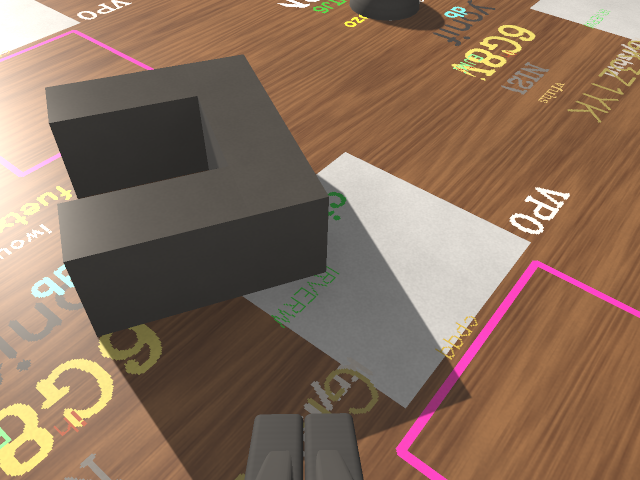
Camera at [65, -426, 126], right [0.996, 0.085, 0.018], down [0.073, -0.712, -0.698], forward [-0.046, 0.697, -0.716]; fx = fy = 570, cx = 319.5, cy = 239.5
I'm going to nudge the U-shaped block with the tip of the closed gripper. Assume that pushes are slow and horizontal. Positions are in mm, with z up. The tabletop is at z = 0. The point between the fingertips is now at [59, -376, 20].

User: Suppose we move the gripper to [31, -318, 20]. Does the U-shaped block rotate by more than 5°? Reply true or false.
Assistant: false

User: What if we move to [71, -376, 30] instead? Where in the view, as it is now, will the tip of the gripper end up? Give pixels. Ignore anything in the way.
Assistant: [369, 415]
